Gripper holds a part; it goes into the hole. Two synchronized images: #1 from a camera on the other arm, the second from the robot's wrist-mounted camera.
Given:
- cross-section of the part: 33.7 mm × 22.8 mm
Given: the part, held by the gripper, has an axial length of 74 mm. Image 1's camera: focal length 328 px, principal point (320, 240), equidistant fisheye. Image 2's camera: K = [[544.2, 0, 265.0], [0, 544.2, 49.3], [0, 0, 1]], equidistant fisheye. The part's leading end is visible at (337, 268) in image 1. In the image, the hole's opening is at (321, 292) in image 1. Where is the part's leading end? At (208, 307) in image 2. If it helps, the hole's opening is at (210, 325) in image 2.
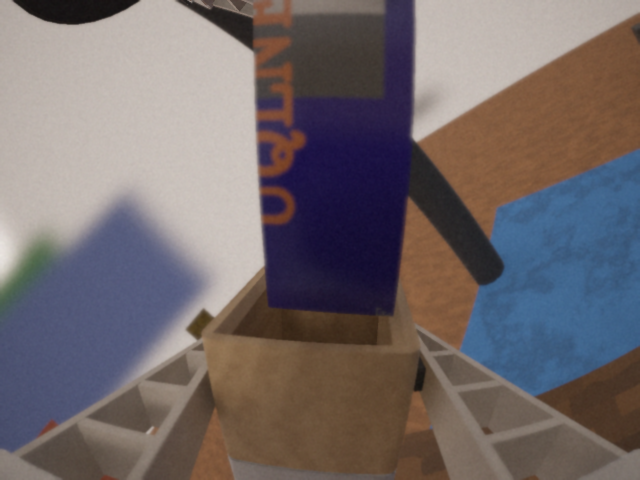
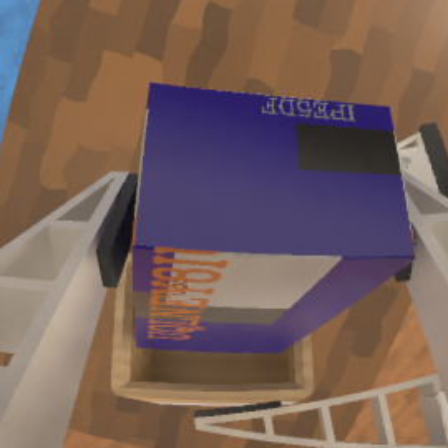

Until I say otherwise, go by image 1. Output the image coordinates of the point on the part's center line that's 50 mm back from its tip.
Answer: (341, 29)
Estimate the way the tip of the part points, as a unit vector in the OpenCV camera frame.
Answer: [0.00, 0.91, 0.41]
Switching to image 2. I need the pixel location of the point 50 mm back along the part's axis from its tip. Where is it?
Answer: (244, 237)
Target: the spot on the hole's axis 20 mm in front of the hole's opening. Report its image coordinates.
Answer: (203, 310)
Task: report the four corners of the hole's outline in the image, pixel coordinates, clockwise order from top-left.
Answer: (133, 268), (290, 268), (296, 381), (127, 380)
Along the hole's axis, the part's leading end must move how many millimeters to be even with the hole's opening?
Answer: 6.0 mm
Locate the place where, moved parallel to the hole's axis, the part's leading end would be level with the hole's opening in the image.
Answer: (210, 312)
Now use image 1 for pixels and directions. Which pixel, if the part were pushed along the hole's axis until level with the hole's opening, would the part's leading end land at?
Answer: (337, 293)
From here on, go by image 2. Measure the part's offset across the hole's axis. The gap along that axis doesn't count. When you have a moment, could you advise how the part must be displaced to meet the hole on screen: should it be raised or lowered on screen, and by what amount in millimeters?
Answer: Lowered, 3.6 mm
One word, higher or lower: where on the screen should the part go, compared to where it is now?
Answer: lower
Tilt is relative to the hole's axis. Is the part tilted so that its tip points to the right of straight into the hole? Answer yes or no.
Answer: no
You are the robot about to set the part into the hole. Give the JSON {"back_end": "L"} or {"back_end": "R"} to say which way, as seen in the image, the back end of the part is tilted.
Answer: {"back_end": "R"}
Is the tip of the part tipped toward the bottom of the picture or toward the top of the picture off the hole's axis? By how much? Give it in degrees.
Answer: Down, 2 degrees
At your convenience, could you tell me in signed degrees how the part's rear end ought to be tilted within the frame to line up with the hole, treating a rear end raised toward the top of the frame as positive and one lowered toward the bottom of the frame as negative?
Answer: -2°
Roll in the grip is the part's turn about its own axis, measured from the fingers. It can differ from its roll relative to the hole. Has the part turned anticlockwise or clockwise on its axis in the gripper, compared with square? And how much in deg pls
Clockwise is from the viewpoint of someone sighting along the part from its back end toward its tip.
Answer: 0 degrees
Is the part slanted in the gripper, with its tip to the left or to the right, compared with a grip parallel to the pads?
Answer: Left
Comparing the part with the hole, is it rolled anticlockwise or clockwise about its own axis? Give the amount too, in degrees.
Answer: 0 degrees
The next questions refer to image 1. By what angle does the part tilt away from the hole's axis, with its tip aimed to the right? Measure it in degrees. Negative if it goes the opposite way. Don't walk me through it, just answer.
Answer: 0
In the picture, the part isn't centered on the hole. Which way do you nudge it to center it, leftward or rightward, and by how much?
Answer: Leftward, 3.6 mm
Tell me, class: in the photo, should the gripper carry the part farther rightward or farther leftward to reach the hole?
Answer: It should carry it farther leftward.
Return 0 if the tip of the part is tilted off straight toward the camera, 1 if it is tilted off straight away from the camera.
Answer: 1
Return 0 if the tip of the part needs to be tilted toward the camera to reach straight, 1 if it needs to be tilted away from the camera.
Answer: 0
